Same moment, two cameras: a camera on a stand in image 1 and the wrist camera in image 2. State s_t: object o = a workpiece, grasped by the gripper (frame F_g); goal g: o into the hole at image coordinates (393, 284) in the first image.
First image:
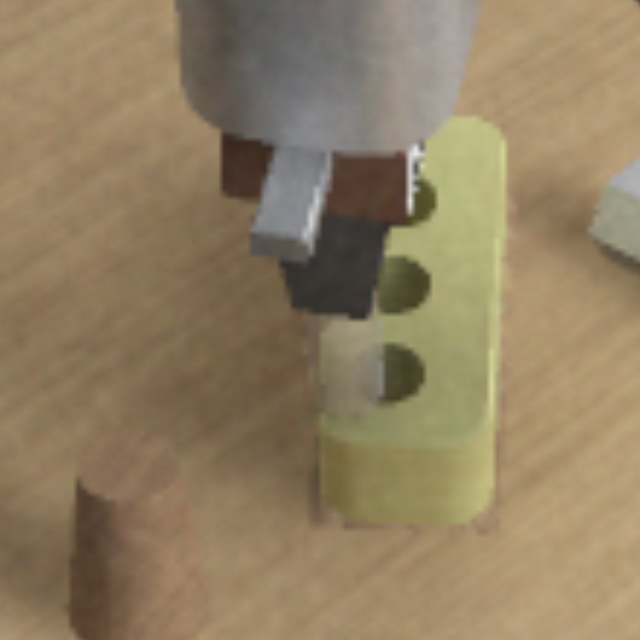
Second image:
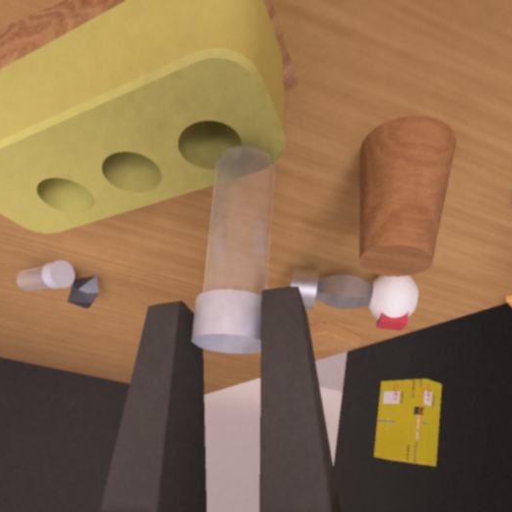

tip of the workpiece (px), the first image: (347, 392)
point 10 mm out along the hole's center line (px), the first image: (392, 248)
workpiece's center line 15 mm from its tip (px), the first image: (342, 331)
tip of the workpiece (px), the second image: (245, 163)
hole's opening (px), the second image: (132, 173)
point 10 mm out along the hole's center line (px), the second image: (129, 211)
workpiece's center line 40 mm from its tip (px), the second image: (230, 341)
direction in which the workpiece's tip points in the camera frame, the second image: [0.08, -0.97, 0.22]
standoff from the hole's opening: 1.2 mm
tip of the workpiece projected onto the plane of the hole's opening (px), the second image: (245, 159)
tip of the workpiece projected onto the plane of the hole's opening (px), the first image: (347, 396)
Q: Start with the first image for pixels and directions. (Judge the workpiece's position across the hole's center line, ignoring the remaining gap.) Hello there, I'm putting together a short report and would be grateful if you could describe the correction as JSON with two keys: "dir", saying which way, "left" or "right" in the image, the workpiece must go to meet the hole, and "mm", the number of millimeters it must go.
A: {"dir": "right", "mm": 8.9}
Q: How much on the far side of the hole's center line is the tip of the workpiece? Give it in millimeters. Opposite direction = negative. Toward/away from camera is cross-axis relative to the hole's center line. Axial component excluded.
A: -24.7
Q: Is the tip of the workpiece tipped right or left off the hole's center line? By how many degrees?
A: right, 1°
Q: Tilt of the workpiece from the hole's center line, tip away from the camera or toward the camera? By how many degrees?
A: toward, 6°
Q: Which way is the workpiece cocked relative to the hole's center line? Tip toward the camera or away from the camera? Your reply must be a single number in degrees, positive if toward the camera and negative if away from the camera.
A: 6
